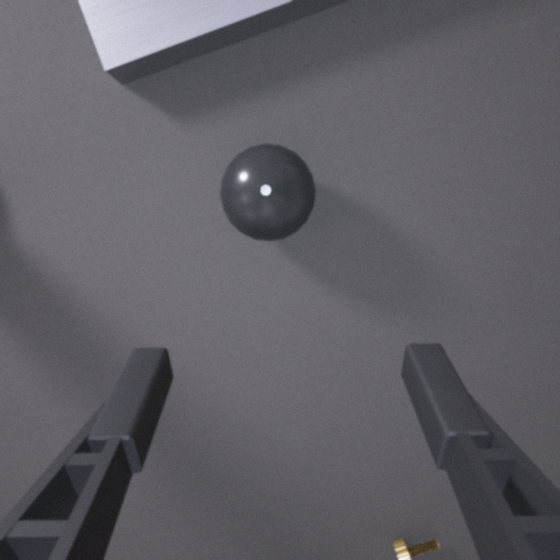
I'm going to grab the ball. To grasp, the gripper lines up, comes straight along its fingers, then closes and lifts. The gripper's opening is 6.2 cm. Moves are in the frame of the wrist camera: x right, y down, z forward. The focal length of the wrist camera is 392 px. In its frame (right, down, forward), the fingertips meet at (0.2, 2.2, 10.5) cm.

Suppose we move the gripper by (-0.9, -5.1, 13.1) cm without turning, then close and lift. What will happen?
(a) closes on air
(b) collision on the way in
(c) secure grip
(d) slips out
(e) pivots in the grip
d

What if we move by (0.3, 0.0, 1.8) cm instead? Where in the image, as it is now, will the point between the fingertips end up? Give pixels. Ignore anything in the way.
(296, 350)

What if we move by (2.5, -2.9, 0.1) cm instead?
(378, 254)

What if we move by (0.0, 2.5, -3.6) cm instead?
(290, 549)

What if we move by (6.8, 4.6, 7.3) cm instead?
(432, 429)

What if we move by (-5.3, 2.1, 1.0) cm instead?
(107, 427)

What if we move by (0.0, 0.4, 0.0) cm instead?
(286, 376)

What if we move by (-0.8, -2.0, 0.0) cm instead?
(258, 285)

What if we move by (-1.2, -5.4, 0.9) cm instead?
(243, 169)
